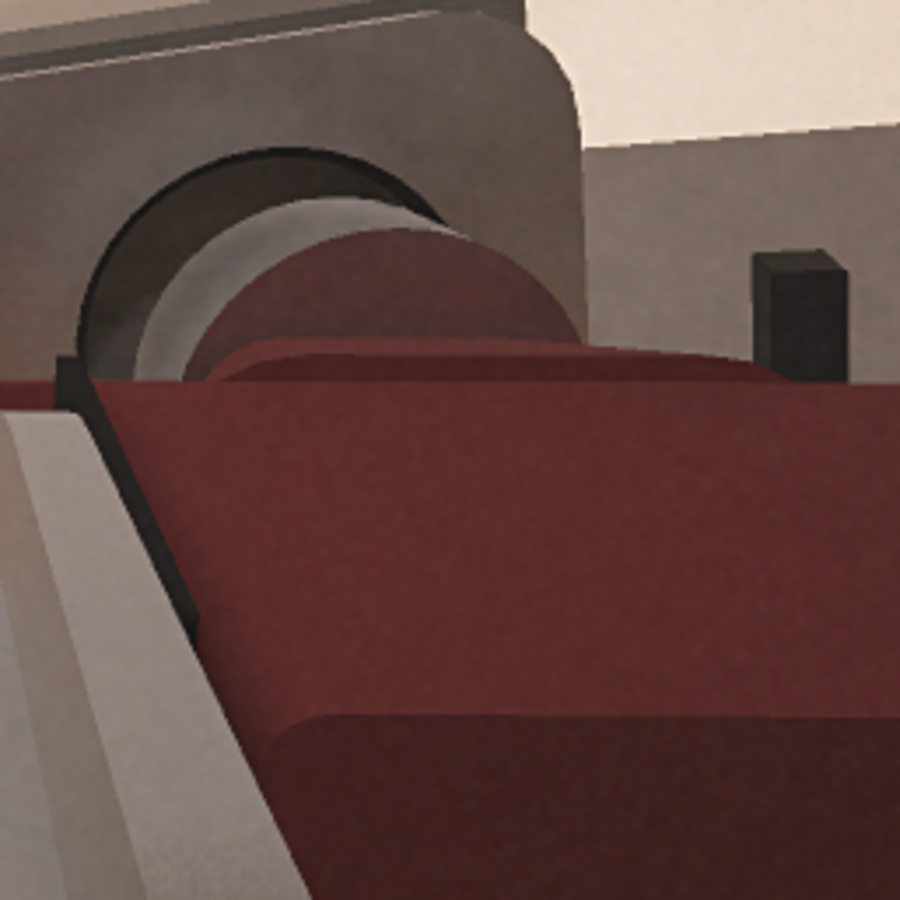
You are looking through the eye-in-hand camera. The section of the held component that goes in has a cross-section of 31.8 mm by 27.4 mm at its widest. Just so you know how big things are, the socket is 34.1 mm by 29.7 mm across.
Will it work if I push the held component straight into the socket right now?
No. Turn the held component 9° counterclockwise, as seen from its tail end. Then slide it straight in.

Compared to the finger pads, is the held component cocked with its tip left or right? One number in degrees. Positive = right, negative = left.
0

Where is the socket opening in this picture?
(275, 344)

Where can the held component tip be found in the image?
(317, 377)

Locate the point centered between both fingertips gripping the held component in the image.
(503, 527)

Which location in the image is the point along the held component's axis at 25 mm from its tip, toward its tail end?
(466, 508)

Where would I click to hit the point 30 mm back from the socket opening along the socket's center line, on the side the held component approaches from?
(432, 481)

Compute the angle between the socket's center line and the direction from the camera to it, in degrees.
23

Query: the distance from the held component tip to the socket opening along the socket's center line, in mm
9.1

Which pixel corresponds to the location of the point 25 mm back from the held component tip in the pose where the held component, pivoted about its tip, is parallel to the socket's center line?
(466, 507)

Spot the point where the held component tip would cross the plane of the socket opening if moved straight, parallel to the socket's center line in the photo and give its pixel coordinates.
(278, 343)
